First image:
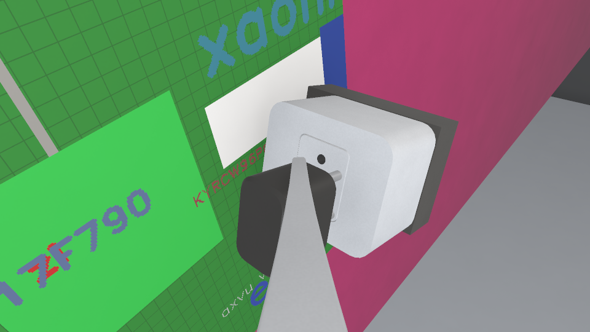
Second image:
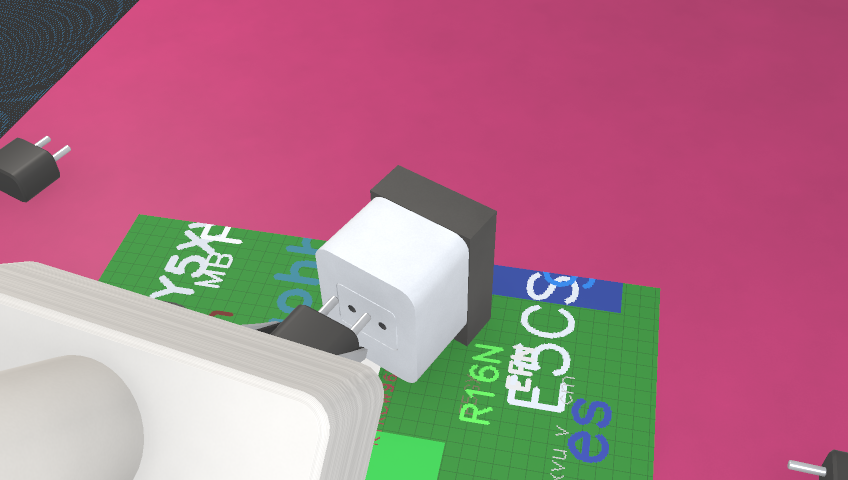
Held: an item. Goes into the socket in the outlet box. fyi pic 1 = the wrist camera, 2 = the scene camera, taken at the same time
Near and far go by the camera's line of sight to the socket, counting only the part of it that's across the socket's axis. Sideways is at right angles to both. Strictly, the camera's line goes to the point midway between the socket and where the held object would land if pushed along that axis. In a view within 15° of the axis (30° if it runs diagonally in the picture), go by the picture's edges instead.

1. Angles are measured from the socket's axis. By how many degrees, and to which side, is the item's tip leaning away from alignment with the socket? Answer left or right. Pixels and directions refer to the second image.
2 degrees, left

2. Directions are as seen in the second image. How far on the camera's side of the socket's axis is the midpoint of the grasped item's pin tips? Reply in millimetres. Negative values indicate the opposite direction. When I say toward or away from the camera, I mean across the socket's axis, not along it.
+14

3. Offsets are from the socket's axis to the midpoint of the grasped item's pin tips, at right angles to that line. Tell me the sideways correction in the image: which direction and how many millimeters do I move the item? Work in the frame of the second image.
Right, 9 mm

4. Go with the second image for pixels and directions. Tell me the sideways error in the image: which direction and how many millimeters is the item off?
Left, 9 mm
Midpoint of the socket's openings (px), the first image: (317, 177)
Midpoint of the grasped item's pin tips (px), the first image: (334, 194)
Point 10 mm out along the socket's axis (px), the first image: (304, 182)
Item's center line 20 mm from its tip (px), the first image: (305, 207)
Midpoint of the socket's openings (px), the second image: (367, 317)
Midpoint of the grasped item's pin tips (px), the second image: (351, 307)
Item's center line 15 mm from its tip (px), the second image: (332, 328)
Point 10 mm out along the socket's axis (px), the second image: (354, 330)
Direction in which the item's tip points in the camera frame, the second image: [0.56, -0.62, 0.56]
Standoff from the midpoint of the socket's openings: 9 mm
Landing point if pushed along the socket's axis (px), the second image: (363, 294)
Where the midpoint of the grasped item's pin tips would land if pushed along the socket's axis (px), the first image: (346, 189)

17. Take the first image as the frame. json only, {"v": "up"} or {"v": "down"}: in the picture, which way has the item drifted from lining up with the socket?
{"v": "down"}

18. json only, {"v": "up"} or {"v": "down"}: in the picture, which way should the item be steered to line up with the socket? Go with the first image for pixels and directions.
{"v": "up"}

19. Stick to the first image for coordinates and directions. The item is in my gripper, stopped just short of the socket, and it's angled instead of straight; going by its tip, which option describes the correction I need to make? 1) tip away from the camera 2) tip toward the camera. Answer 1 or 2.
1

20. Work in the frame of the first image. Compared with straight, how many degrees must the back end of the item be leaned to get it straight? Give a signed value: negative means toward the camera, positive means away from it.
-2°
